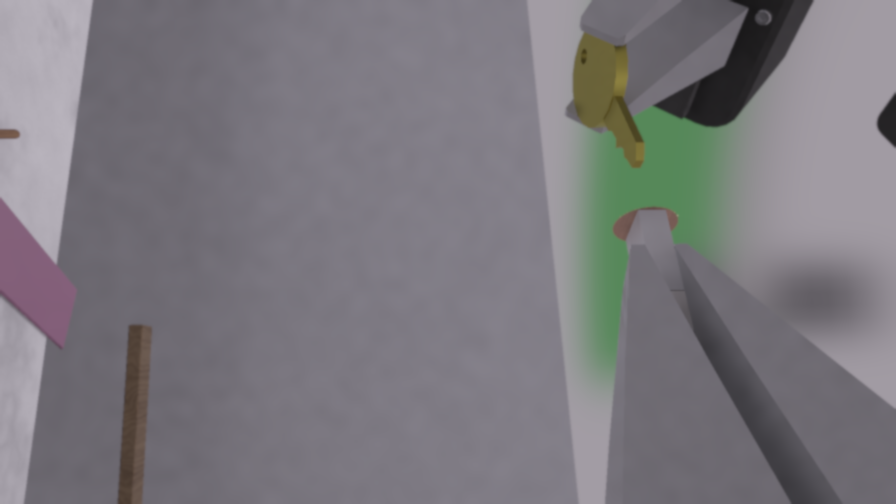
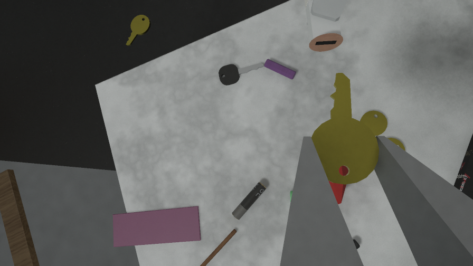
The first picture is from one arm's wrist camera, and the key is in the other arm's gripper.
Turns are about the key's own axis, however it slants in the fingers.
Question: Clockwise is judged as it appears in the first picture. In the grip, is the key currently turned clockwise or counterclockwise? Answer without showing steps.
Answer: clockwise

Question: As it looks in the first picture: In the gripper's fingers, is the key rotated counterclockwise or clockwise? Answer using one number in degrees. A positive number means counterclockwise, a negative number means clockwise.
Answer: -9

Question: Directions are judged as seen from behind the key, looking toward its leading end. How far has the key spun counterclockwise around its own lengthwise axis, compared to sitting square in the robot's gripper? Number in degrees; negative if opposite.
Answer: 9
